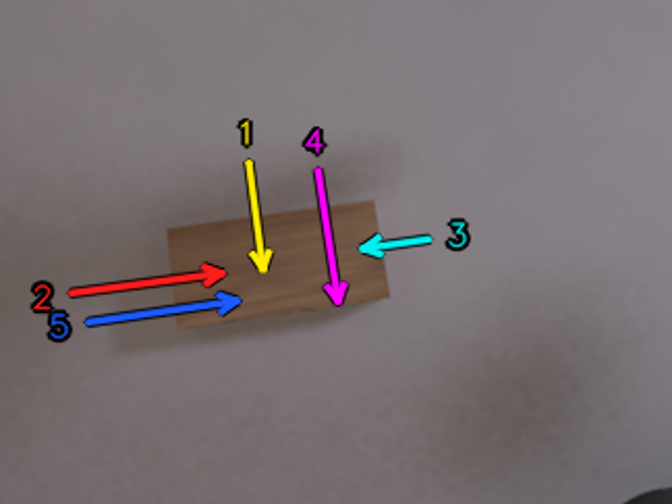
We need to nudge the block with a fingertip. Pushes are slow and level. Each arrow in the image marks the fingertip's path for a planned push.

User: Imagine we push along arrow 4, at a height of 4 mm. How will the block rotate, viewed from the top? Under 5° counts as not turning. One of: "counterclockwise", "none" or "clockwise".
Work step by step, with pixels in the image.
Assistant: The push goes from (318, 170) to (338, 301).
In the image, it goes mostly down.
The center of mass is at (278, 265).
The push's line passes right of the center of mass.
Pushing down, right of the center of mass, turns it clockwise.
Answer: clockwise
